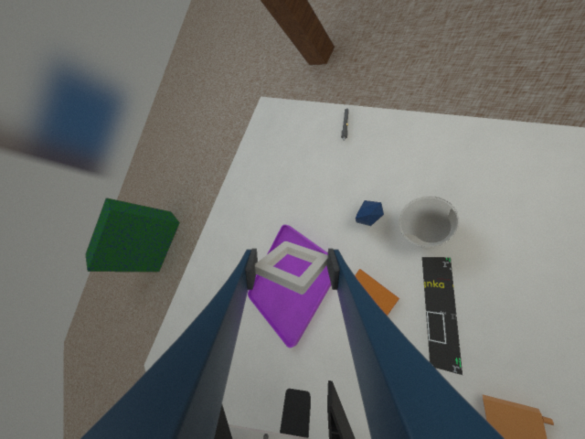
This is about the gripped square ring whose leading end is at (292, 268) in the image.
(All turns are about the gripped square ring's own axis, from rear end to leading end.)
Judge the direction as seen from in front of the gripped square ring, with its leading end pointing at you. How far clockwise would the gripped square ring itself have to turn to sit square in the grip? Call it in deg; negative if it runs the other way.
32

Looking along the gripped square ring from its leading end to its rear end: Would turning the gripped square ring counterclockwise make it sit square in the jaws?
No

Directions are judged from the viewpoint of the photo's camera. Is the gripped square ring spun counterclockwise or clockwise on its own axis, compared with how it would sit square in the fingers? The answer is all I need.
Clockwise
